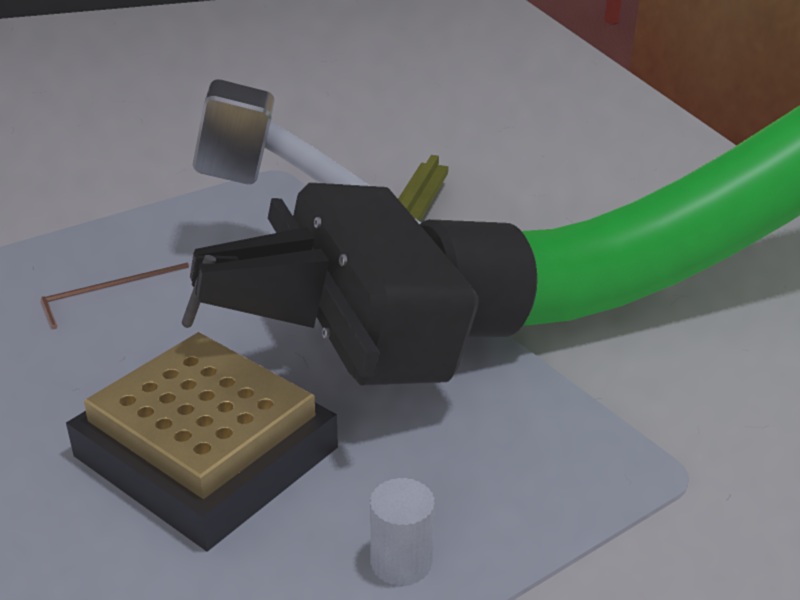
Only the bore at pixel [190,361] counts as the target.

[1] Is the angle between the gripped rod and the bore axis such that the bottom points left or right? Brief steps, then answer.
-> Bottom at (185, 326)
30 mm back along its center line: (207, 266)
If it were straight, that would be at (177, 266)
The difference has a component of 29.7 px right
At about 2.48 px/mm, that's 29.7 / 2.48 = 12.0 mm
Its back end leans asin(12.0 / 30) = 24° that way, so its bottom points left
=> left
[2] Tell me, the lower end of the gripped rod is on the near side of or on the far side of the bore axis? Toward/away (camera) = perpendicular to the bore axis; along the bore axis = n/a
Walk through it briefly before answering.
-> Bottom at (185, 326), bore at (190, 361)
Gap along the axis ≈ 14.2 mm
Pushed straight in, it lands at (189, 353)
Its miss has a component of 8.0 px to the far side
Scale that way ≈ 1.38 px/mm
Offset = 8.0 / 1.38 = 5.8 mm
=> far side
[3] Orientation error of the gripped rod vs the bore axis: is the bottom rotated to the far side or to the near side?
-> near side
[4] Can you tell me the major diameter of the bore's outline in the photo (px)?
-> 16 px
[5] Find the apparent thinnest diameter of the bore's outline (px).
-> 9 px
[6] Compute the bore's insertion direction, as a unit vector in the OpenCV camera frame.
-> [-0.01, 0.83, 0.55]
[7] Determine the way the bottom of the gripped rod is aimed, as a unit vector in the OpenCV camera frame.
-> [-0.38, 0.84, 0.38]
